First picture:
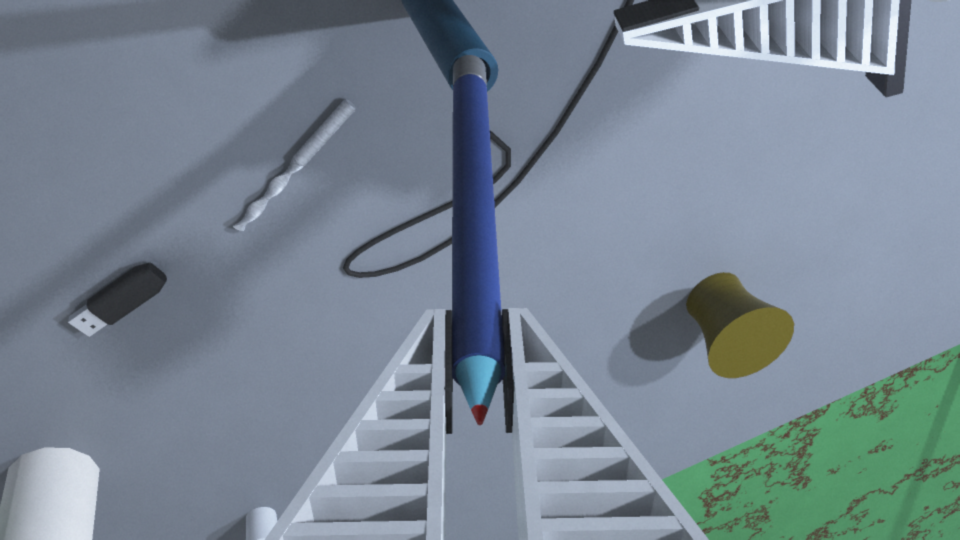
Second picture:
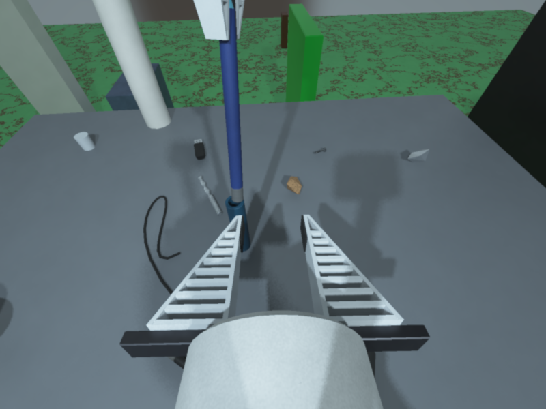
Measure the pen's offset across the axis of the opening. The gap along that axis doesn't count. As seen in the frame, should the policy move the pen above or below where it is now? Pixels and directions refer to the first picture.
Below
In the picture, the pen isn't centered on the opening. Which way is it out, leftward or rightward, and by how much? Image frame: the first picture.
Leftward, 1.7 mm
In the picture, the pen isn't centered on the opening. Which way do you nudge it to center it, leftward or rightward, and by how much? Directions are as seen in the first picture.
Rightward, 1.7 mm
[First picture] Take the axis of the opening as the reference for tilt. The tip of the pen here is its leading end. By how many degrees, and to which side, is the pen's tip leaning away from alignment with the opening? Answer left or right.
14 degrees, right
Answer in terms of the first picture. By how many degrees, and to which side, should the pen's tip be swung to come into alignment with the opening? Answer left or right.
14 degrees, left
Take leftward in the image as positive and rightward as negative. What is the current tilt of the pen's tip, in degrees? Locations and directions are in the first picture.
-14°
